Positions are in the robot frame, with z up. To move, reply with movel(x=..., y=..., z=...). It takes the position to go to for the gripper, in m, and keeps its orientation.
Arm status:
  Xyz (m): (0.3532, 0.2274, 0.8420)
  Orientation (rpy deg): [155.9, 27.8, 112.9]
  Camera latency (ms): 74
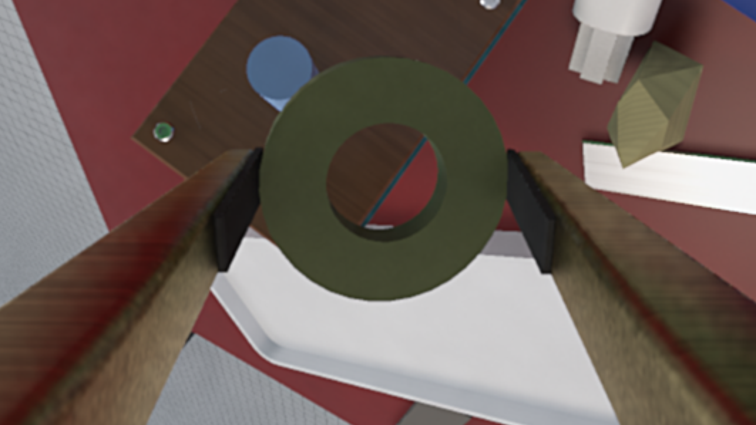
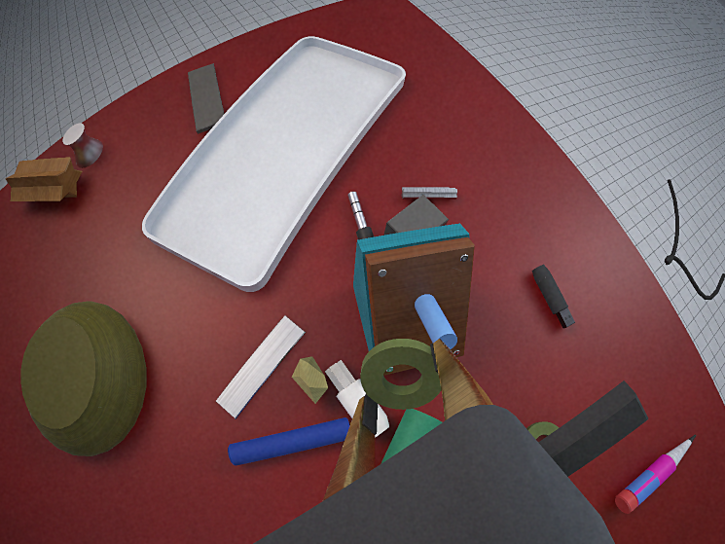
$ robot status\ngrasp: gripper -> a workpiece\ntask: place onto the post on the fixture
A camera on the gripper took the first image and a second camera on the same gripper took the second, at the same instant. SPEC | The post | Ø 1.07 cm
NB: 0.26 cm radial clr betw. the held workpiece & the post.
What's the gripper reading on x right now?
0.3532
